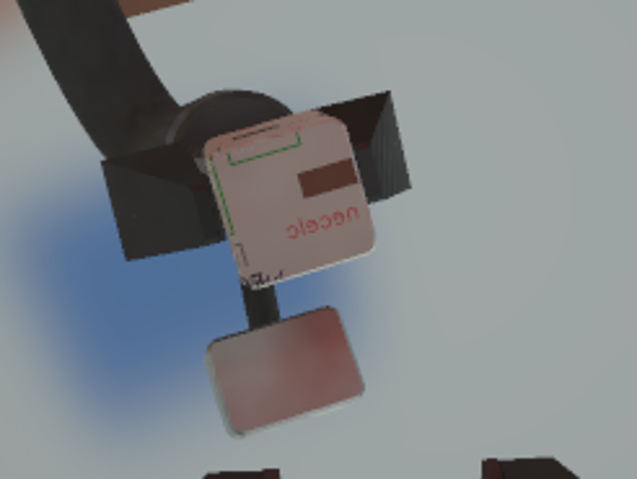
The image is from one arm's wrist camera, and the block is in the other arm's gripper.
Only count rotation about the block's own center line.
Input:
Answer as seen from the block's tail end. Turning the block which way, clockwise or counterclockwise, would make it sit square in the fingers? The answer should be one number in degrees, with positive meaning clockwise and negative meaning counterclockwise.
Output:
-3
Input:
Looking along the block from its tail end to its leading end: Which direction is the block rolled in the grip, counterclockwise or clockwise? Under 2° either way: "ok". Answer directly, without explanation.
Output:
clockwise
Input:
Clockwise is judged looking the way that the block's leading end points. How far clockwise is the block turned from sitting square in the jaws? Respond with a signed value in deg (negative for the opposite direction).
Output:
3
